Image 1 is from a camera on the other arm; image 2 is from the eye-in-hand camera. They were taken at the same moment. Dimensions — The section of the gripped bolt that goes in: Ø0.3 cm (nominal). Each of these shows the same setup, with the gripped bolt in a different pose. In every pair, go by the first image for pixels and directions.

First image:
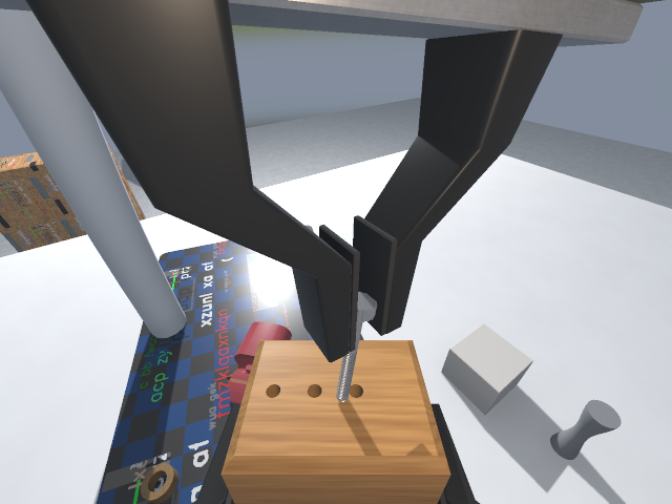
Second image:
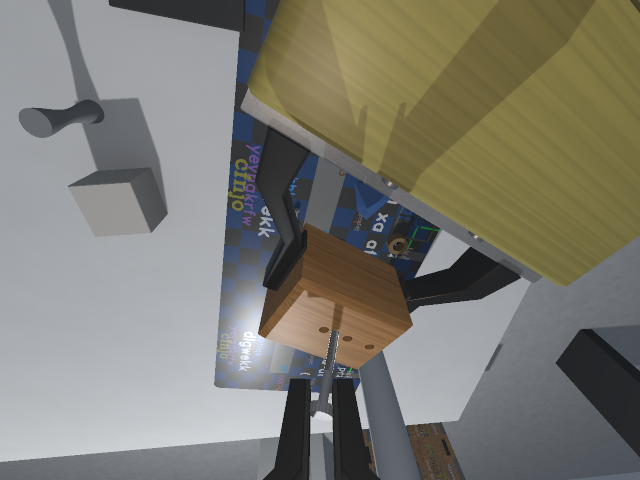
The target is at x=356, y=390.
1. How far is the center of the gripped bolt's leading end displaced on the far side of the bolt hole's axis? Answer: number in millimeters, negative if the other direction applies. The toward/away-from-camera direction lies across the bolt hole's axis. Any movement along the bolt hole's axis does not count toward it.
-2
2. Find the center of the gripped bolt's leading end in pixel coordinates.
x=342, y=396
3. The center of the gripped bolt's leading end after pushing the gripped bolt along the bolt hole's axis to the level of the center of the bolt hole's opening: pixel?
x=342, y=398
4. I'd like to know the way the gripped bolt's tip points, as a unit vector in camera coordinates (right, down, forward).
[-0.13, 0.92, 0.37]
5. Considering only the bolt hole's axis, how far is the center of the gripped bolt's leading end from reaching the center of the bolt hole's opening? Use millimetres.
1 mm

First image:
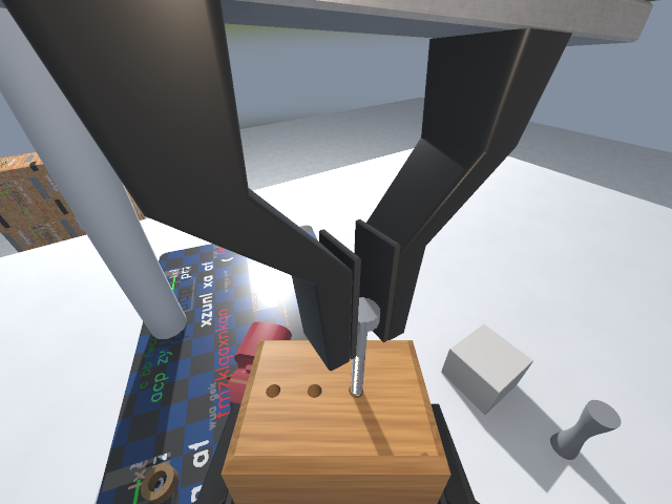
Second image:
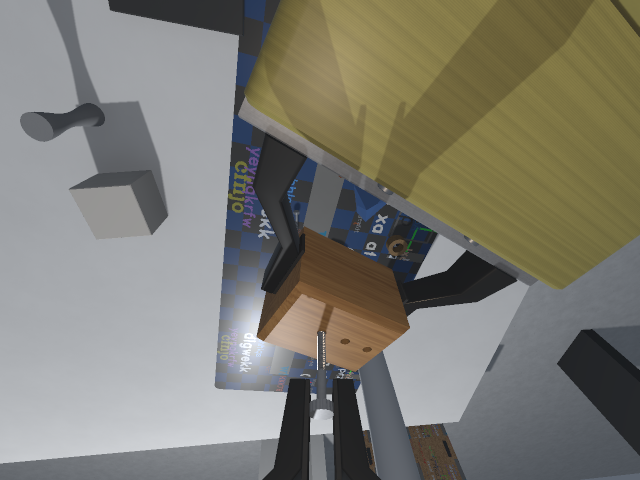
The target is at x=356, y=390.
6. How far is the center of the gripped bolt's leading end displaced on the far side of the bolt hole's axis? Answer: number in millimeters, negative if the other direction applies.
0
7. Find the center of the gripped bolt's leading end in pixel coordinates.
x=356, y=390
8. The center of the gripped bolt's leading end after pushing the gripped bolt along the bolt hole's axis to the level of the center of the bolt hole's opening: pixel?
x=356, y=390
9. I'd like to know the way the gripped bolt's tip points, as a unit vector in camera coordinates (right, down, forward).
[0.00, 0.85, 0.53]
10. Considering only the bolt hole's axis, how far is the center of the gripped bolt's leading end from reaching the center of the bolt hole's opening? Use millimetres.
0 mm

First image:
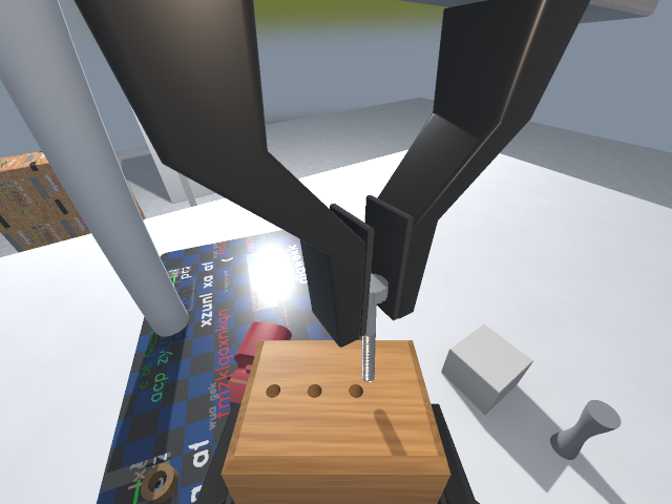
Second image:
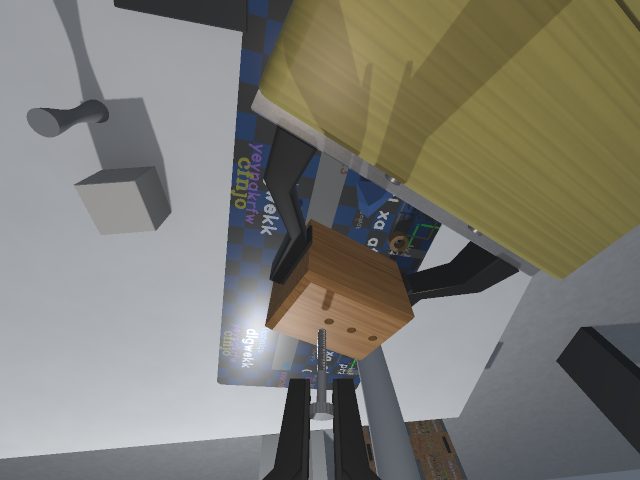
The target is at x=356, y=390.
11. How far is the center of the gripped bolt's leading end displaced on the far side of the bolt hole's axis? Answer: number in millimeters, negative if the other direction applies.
1
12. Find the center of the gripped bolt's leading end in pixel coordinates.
x=368, y=377
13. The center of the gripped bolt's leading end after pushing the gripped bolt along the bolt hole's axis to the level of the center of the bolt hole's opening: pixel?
x=367, y=389
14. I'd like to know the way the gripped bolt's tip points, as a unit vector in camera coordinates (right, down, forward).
[0.04, 0.89, 0.45]
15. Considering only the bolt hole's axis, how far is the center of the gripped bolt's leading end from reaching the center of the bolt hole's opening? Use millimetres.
5 mm

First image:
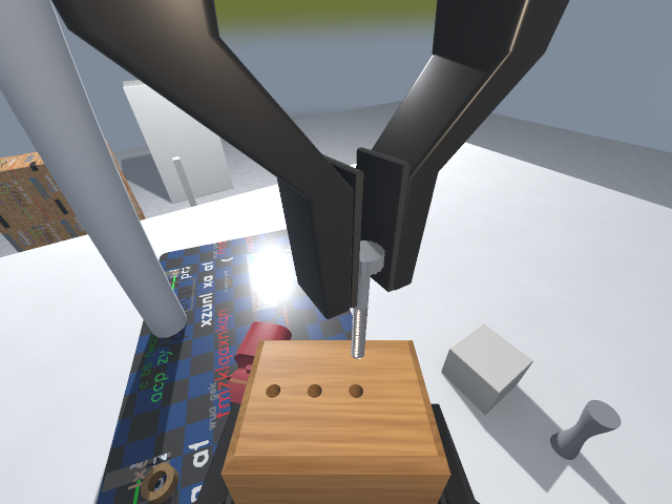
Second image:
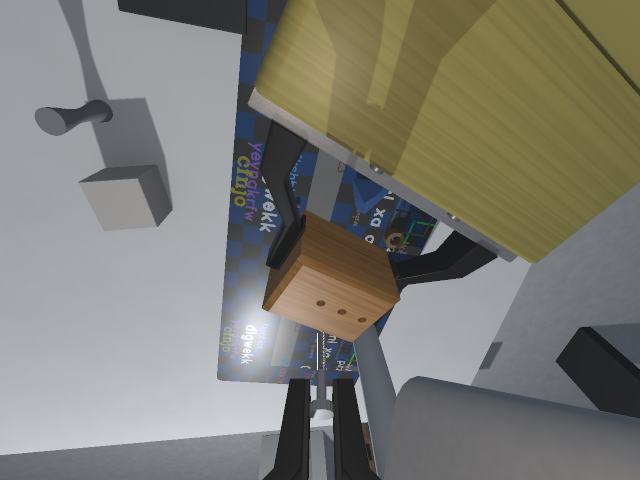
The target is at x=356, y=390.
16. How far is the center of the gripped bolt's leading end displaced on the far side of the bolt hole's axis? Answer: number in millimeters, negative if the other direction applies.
0
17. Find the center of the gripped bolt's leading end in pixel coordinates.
x=357, y=353
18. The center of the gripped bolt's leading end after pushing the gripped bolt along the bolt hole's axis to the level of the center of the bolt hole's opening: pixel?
x=355, y=391
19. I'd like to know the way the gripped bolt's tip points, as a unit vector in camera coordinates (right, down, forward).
[0.00, 0.85, 0.53]
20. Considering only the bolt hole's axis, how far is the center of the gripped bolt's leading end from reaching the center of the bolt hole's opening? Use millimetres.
14 mm

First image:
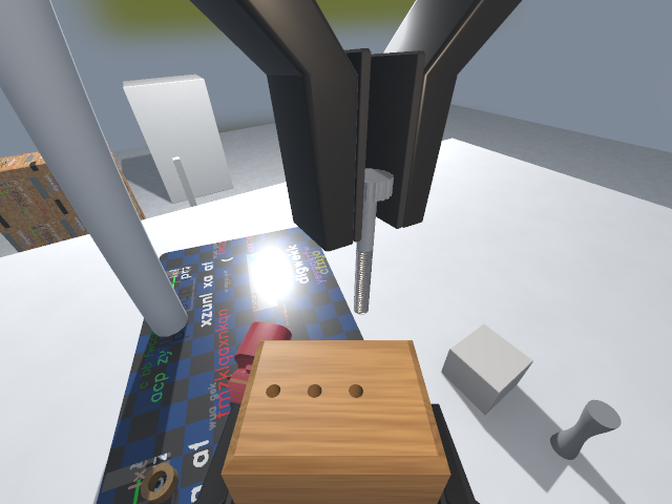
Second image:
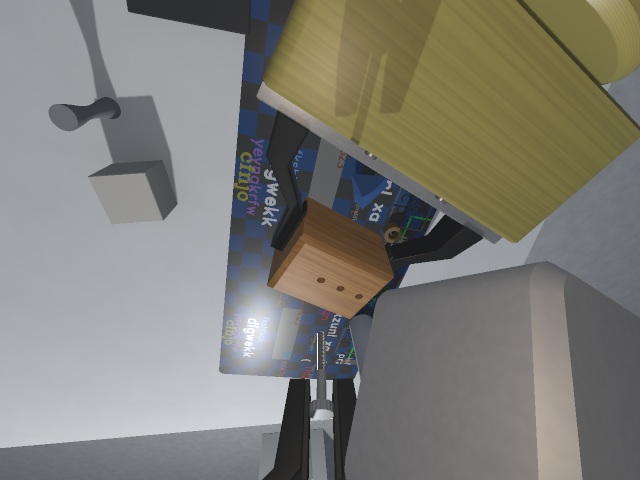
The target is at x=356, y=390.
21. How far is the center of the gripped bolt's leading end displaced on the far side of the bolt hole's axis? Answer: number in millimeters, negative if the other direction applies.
0
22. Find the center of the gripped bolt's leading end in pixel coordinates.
x=360, y=309
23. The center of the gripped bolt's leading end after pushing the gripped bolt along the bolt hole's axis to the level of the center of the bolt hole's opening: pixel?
x=356, y=390
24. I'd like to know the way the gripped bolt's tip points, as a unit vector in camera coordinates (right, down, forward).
[0.00, 0.85, 0.53]
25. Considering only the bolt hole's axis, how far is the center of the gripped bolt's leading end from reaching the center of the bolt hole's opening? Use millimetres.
27 mm
